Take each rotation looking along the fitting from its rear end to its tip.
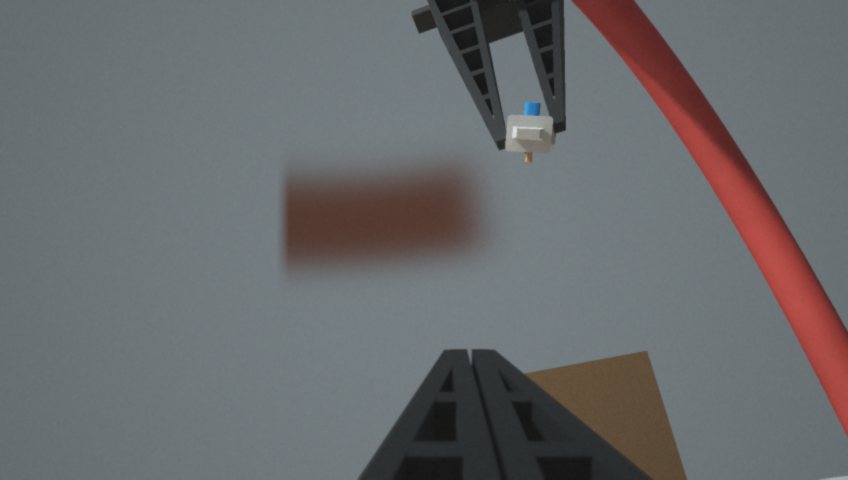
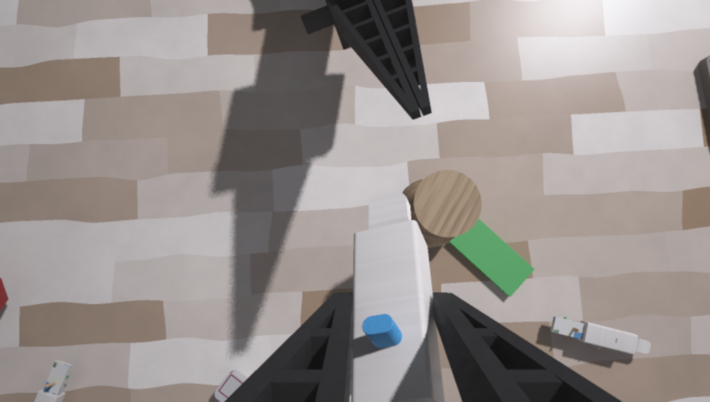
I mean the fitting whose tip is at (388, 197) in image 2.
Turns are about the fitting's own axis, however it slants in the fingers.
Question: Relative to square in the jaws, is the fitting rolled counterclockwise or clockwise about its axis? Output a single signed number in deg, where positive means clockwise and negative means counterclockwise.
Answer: -20
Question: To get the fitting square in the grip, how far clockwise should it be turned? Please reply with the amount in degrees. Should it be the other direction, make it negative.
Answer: 20
